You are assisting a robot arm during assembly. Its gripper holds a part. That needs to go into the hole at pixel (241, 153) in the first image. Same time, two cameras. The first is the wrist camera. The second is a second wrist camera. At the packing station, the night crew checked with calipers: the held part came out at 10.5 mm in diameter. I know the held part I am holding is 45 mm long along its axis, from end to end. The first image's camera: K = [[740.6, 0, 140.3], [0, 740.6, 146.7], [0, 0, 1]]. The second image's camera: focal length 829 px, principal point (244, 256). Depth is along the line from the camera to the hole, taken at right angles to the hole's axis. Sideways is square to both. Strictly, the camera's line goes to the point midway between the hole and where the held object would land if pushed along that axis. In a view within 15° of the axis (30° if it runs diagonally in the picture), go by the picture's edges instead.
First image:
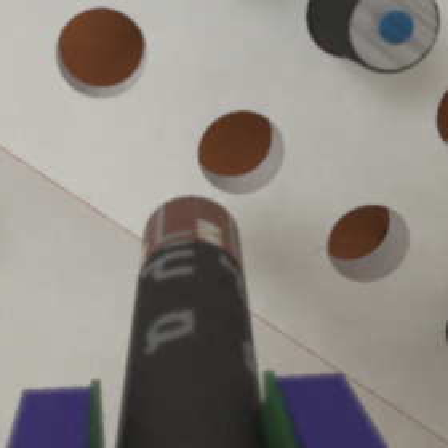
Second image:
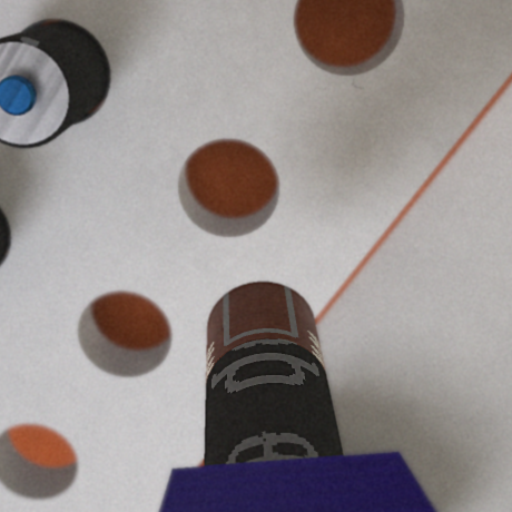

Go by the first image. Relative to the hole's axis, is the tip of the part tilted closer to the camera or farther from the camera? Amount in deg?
1° closer
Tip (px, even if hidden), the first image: (191, 237)
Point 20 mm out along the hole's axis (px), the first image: (273, 205)
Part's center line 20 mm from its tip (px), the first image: (191, 346)
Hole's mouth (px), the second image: (228, 189)
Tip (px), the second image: (261, 327)
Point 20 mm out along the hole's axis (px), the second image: (214, 246)
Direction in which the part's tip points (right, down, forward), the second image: [-0.03, -0.44, 0.90]
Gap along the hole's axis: 18.8 mm
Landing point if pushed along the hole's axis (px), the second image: (265, 260)
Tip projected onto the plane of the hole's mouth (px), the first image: (175, 183)
